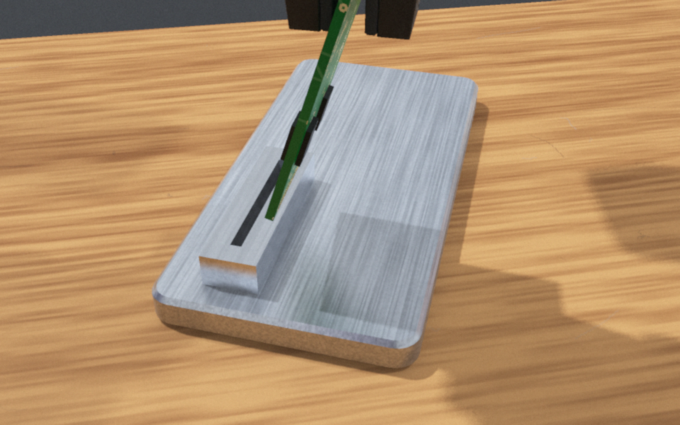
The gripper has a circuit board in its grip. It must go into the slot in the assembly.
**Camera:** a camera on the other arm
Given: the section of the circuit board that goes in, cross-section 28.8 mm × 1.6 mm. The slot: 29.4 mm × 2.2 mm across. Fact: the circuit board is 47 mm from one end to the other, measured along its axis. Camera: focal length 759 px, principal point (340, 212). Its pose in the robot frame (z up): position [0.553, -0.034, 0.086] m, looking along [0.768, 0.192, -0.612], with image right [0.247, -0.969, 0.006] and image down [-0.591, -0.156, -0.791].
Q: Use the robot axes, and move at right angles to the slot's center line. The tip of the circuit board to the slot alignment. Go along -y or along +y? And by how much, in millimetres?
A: +y, 7 mm
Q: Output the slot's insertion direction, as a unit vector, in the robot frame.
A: [0.00, 0.00, -1.00]
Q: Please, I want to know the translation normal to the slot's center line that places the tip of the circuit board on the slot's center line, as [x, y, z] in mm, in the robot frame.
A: [3.4, 6.9, 0.0]
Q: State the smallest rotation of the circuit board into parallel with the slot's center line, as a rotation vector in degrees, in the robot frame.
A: [-17, -6, 0]
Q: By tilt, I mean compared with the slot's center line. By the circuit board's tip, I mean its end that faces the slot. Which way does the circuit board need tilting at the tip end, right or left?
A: Right
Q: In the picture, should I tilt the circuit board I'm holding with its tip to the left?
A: No
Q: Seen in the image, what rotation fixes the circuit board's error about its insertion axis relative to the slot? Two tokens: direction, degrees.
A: clockwise 3
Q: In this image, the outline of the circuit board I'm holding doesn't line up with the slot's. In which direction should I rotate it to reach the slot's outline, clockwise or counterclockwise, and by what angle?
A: Clockwise, 3°.
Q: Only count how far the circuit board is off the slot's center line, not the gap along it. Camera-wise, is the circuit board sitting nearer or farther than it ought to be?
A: nearer
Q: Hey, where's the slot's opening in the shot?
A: (261, 199)
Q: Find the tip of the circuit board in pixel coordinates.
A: (288, 179)
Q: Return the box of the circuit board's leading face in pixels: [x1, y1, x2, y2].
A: [264, 143, 308, 222]
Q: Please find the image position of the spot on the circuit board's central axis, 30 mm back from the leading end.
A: (338, 36)
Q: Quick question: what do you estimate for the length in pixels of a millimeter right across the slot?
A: 5.0
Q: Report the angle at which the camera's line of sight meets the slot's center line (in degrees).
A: 53°
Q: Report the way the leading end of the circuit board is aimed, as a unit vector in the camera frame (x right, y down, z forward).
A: [-0.32, 0.77, 0.55]
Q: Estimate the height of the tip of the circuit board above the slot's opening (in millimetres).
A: 9 mm
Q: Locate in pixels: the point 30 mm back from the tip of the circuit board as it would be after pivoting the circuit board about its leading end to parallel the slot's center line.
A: (281, 30)
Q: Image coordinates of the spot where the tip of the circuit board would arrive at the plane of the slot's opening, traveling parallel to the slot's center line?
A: (289, 215)
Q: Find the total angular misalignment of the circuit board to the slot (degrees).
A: 18°
